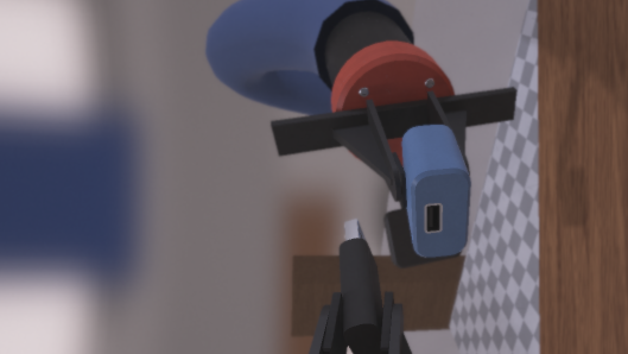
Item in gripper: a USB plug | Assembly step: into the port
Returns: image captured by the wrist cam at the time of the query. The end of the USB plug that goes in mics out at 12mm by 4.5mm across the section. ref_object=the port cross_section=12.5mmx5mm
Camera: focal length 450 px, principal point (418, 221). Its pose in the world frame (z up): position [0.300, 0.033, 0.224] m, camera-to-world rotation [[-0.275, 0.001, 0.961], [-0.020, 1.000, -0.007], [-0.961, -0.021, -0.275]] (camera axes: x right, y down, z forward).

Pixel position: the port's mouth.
(433, 218)
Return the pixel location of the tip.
(356, 233)
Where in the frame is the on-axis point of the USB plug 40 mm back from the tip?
(365, 328)
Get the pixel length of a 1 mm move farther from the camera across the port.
2.0
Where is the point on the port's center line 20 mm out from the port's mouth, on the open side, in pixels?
(442, 255)
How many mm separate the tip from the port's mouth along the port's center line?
15.6 mm
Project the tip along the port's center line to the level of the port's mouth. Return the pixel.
(355, 204)
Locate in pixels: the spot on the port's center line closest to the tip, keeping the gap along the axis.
(440, 246)
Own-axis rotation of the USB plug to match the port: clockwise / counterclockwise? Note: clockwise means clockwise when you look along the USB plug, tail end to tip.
clockwise
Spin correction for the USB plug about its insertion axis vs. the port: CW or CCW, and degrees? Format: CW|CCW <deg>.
CW 11
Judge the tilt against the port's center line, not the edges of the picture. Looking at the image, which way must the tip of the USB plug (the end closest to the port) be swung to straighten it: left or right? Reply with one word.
right
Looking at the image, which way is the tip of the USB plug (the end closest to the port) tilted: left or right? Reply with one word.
left
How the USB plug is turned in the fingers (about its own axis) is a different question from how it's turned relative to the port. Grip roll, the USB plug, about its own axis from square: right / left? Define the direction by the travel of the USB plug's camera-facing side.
left
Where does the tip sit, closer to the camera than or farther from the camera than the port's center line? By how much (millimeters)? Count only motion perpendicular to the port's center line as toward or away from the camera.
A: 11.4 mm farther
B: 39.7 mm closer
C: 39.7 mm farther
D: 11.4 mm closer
D
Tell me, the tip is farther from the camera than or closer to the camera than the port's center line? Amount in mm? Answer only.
closer, 11.4 mm
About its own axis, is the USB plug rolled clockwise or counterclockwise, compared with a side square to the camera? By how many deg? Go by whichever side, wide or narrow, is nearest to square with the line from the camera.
counterclockwise, 14°
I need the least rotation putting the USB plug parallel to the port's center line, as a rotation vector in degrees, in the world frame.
[1, 2, -2]
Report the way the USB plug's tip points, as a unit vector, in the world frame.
[0.79, -0.61, -0.04]
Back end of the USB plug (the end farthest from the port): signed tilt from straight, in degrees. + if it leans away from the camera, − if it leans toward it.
-2°
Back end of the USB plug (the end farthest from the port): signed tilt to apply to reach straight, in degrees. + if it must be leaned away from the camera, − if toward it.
2°
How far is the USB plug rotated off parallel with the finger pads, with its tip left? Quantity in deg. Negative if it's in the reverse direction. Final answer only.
10
